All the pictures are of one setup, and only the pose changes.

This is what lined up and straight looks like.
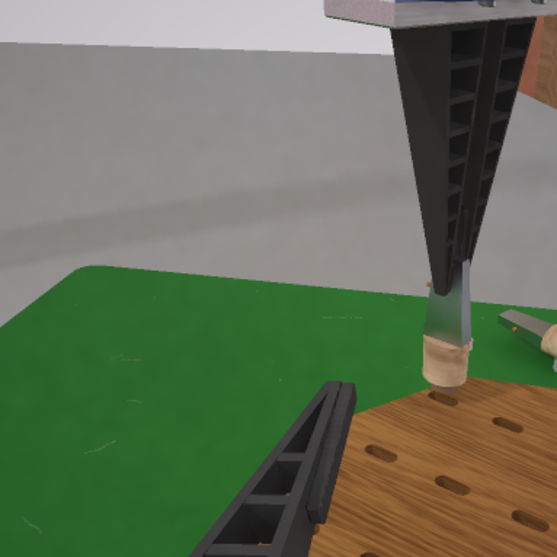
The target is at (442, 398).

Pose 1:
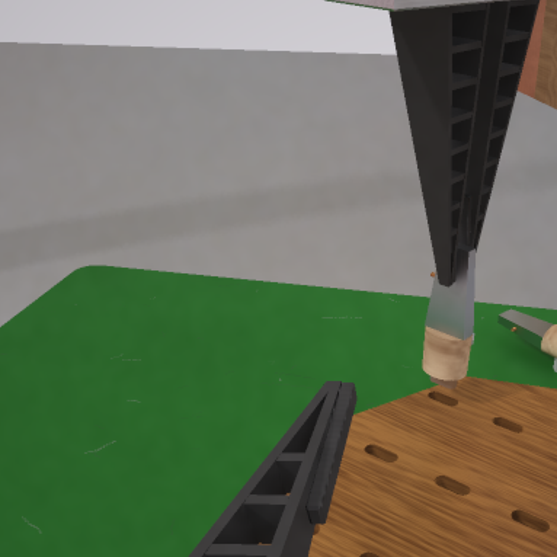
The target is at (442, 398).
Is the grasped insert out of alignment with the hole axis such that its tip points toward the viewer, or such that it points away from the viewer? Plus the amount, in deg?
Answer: 2 degrees toward

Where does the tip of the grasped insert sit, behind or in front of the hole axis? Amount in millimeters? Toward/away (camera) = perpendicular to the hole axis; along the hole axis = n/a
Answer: 3 mm in front

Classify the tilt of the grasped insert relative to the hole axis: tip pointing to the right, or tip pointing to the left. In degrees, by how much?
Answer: 2 degrees left

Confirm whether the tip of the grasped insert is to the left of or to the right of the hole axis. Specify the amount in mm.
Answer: 0 mm

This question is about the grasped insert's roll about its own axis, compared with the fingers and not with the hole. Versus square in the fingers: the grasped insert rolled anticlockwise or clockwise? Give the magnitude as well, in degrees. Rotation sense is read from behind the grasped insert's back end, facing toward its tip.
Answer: 0 degrees
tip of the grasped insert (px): (442, 383)
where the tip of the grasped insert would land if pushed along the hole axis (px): (441, 402)
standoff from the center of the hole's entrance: 10 mm

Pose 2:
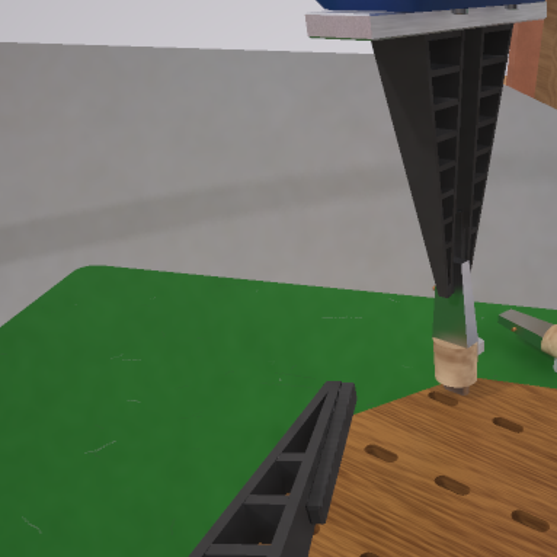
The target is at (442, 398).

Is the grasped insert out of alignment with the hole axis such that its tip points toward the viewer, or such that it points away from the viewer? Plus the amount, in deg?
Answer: 2 degrees toward

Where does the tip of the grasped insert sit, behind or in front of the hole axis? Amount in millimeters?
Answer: 6 mm behind

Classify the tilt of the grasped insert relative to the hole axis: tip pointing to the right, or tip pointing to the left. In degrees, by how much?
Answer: 5 degrees right

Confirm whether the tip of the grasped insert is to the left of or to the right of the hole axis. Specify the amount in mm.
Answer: 6 mm right

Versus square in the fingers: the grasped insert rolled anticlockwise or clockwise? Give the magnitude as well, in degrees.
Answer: 5 degrees clockwise
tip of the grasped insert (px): (456, 390)
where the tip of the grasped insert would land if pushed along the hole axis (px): (456, 392)
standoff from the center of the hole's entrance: 1 mm

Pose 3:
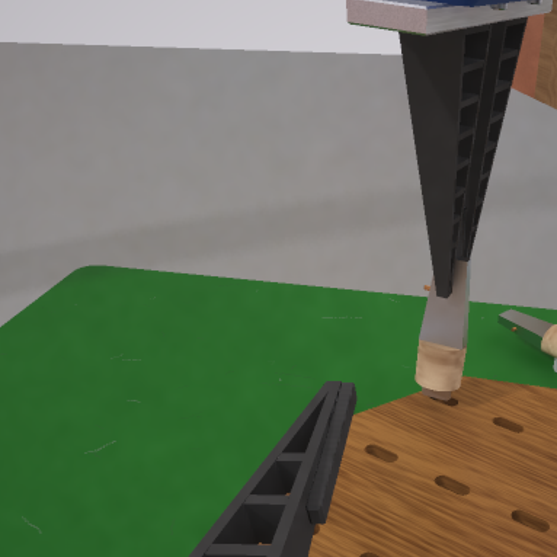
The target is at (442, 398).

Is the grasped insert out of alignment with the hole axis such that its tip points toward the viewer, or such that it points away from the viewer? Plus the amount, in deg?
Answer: 6 degrees toward

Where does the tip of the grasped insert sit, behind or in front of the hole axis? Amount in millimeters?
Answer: 6 mm in front

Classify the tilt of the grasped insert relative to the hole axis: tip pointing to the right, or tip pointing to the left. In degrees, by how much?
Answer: 4 degrees left

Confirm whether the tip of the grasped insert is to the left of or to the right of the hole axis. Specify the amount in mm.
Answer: 3 mm left

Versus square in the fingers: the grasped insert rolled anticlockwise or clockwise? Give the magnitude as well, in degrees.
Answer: 6 degrees anticlockwise
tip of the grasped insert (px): (435, 395)
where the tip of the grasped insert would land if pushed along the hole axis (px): (435, 405)
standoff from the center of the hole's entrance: 5 mm

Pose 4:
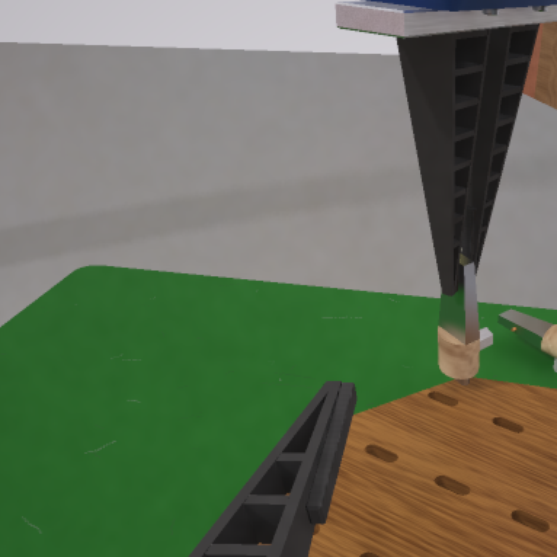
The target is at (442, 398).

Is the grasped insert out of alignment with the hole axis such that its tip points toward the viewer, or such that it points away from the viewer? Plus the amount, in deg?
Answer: 7 degrees away

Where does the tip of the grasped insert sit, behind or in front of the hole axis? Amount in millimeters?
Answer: 13 mm behind

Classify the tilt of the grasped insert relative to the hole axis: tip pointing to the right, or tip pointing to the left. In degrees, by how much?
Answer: 3 degrees right

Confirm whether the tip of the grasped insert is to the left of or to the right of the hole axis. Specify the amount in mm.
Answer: 6 mm right

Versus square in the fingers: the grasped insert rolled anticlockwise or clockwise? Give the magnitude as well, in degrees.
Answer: 20 degrees clockwise
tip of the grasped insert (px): (458, 378)
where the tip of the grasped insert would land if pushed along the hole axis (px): (458, 383)
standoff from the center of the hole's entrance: 3 mm

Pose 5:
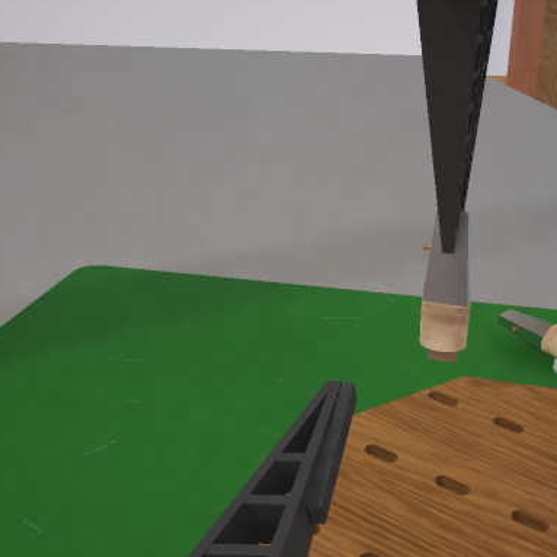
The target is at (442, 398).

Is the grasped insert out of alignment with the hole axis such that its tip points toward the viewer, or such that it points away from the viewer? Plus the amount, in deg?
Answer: 7 degrees toward

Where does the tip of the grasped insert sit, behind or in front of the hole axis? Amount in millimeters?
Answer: 1 mm behind

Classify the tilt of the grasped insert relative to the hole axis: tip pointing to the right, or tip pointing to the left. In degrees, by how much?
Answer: 1 degree left

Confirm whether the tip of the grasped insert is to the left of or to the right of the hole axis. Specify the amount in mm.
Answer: 2 mm left

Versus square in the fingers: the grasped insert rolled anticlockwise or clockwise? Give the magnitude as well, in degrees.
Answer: 0 degrees
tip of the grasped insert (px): (441, 358)
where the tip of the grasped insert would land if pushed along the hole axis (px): (439, 397)
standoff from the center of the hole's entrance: 20 mm

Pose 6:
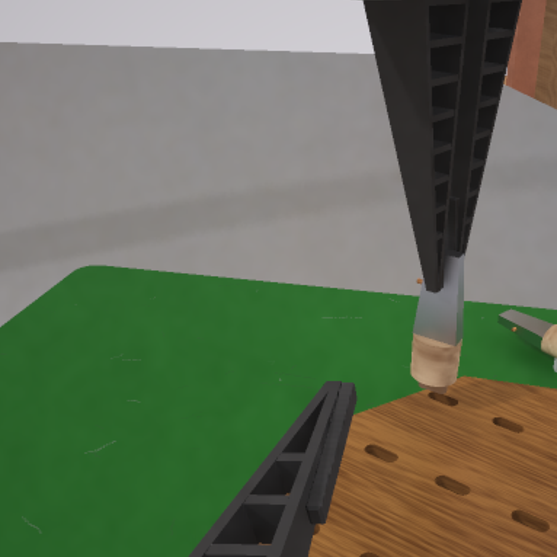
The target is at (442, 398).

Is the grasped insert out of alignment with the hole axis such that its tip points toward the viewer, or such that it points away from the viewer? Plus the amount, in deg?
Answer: 1 degree away

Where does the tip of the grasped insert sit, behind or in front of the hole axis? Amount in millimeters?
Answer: 9 mm in front

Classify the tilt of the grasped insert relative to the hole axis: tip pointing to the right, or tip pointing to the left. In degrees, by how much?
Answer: 2 degrees left

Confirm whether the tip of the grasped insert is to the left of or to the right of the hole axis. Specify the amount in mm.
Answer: 5 mm left

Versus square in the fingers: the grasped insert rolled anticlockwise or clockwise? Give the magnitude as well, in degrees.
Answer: 9 degrees anticlockwise
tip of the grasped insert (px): (432, 388)
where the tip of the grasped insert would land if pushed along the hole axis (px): (431, 409)
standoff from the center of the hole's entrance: 11 mm

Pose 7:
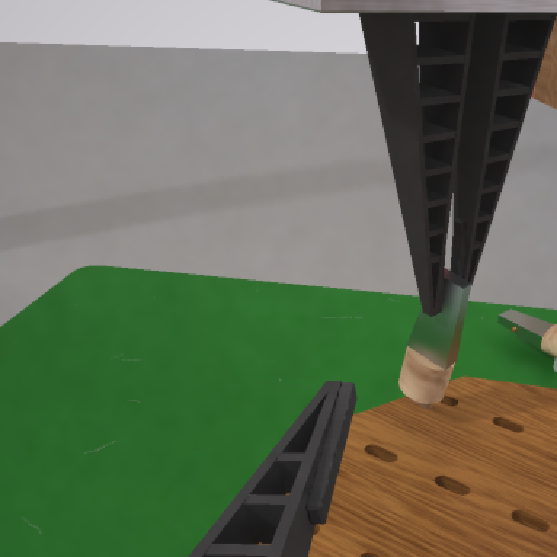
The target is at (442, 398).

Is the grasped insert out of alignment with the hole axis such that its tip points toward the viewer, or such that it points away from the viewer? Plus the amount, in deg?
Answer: 10 degrees away

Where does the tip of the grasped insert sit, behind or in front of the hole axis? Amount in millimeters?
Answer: 17 mm in front

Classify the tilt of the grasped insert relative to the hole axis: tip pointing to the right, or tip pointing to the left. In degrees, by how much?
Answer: 10 degrees left

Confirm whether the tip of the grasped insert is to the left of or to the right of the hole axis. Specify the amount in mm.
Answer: 11 mm left

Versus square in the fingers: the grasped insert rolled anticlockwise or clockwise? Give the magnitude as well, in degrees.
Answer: 13 degrees anticlockwise
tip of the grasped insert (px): (418, 399)
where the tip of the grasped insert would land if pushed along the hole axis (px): (417, 419)
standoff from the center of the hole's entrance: 10 mm
